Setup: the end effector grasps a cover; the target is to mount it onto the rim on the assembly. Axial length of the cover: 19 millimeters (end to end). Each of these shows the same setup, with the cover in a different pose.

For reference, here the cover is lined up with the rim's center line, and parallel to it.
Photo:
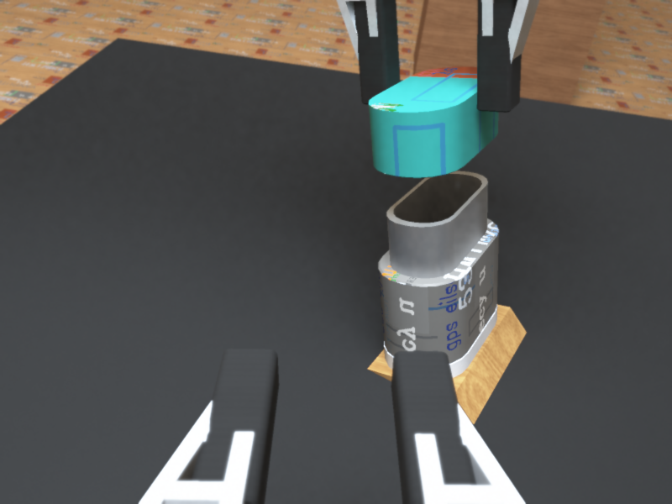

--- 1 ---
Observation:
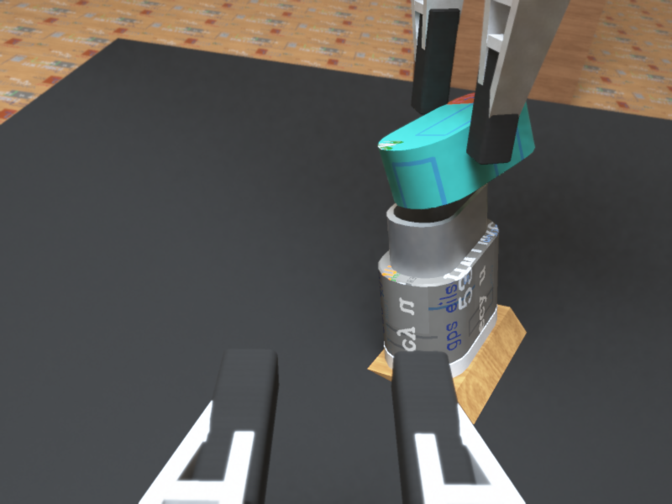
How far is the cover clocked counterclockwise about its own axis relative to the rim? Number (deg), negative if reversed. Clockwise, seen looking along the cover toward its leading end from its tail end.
-20

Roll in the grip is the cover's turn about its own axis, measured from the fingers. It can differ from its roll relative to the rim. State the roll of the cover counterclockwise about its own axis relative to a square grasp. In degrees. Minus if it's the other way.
25

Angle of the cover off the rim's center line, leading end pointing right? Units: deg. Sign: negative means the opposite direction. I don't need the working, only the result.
13

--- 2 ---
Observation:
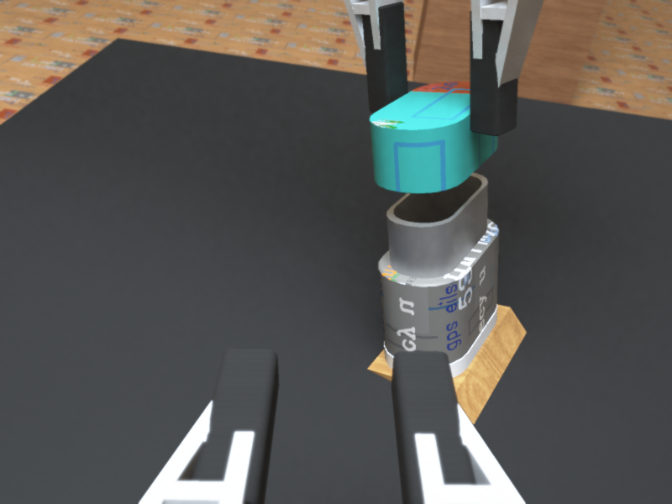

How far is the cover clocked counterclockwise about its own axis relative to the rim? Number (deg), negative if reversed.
0

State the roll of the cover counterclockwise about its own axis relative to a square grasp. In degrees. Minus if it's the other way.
16

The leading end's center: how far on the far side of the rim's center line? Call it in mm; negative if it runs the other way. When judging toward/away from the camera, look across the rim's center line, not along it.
0.2

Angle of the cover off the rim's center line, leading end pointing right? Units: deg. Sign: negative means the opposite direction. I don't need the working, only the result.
0

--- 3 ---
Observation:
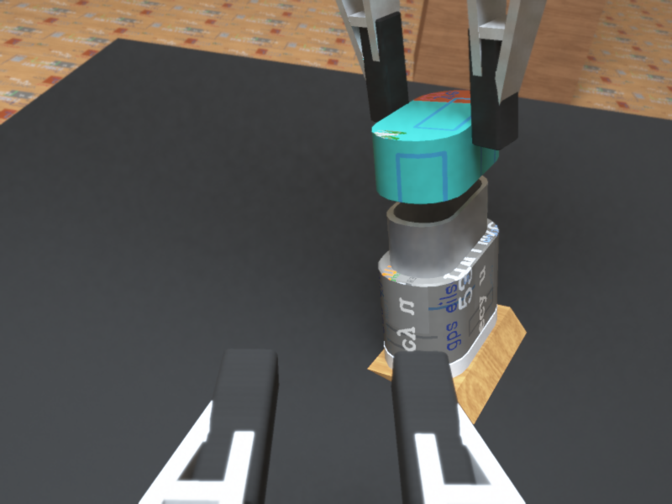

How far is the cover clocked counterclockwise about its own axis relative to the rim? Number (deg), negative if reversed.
0

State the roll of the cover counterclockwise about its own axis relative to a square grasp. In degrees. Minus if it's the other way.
16

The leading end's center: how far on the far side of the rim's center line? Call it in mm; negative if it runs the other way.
-0.7

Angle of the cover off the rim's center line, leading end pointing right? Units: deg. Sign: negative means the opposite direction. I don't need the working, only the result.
0

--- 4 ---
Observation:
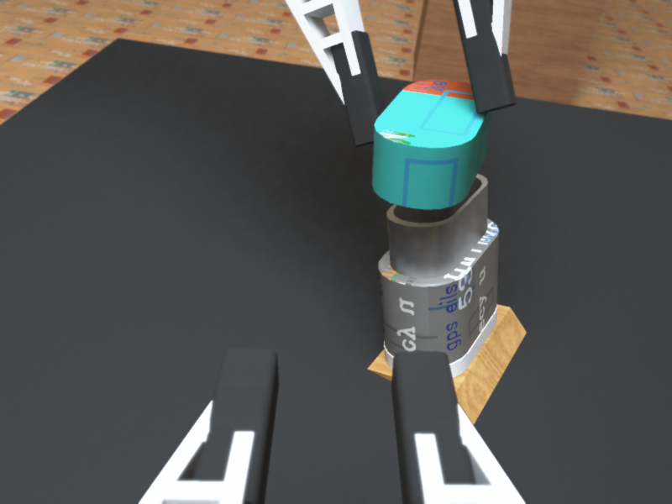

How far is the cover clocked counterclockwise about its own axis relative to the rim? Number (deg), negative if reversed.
10

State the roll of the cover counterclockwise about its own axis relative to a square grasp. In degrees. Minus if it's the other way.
-4

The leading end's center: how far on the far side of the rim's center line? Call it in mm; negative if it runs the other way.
-6.0

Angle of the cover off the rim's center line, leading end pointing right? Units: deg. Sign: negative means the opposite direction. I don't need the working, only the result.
-7

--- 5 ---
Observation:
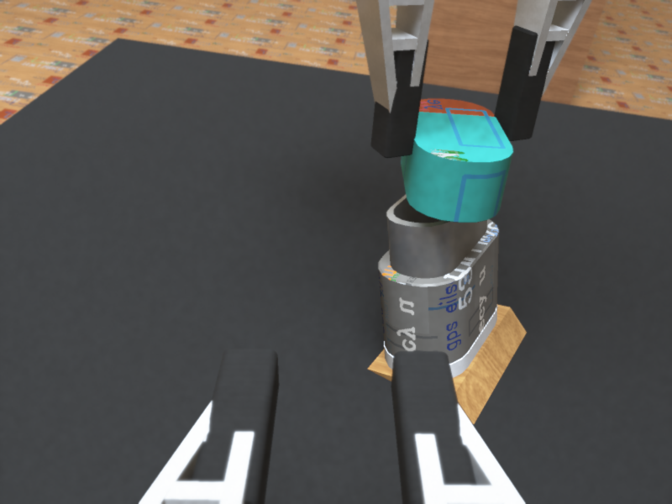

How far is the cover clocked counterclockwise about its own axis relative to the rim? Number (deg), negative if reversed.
31

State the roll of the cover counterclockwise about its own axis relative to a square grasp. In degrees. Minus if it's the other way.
-26

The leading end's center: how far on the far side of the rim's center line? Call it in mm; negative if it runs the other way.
-1.1

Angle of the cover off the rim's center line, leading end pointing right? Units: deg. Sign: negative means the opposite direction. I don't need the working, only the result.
-10

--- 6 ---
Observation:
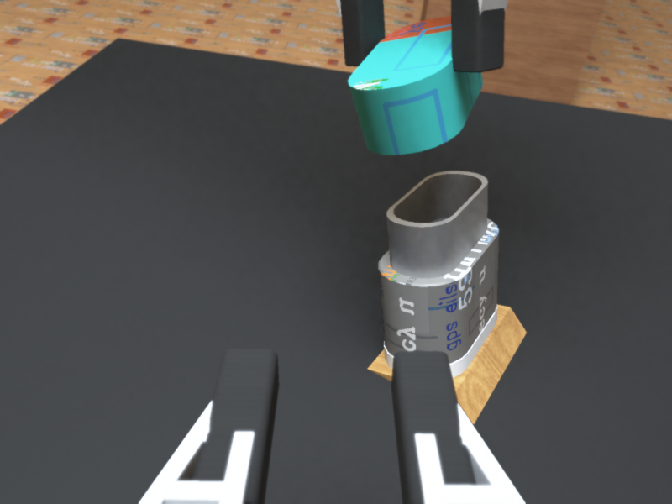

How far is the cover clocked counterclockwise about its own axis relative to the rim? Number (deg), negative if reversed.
9

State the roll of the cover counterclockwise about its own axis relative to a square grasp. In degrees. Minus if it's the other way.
29

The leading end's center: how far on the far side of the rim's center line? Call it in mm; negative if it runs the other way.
-6.9

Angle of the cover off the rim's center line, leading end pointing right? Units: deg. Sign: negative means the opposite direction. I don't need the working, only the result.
10

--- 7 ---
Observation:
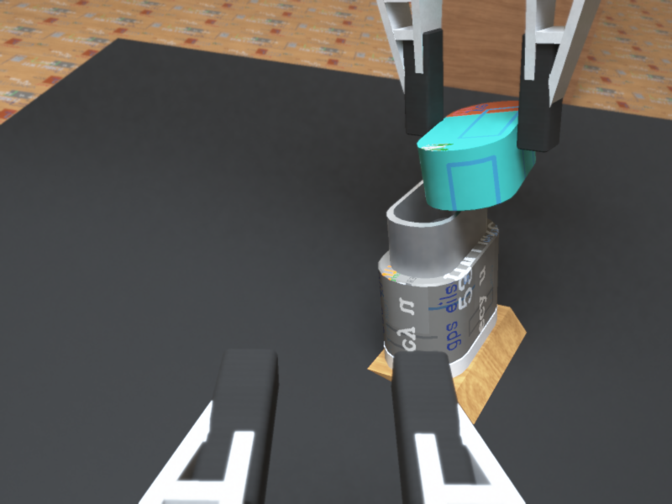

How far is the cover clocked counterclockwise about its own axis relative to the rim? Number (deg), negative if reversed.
4

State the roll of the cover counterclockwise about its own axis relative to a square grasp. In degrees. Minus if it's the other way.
12

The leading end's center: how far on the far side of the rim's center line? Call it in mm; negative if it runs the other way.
6.9

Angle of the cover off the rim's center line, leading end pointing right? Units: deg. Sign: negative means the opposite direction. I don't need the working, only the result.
7
